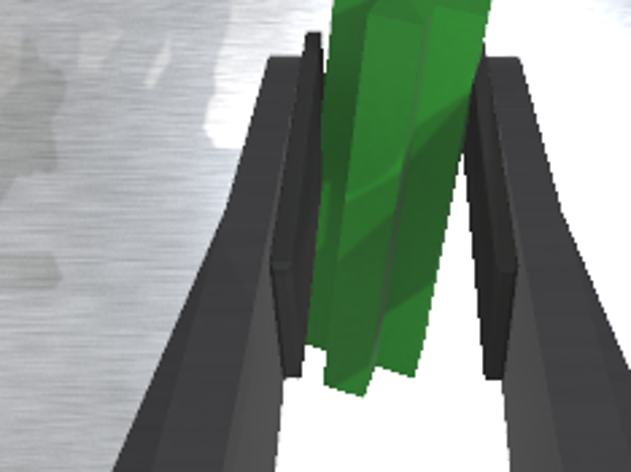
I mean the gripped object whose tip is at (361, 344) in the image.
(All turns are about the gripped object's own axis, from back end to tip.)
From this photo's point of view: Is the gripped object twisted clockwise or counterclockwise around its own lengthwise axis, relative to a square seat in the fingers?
Clockwise
